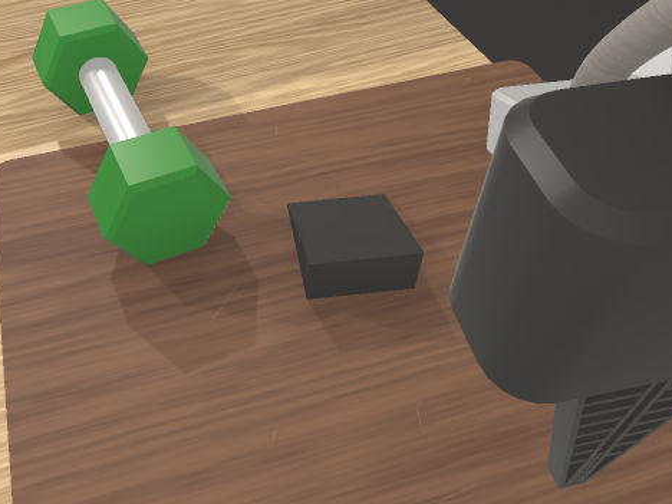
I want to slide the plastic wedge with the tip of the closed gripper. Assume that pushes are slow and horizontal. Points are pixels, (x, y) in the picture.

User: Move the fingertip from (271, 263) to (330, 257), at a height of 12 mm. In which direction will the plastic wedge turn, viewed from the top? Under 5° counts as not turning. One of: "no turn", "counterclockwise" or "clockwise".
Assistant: counterclockwise
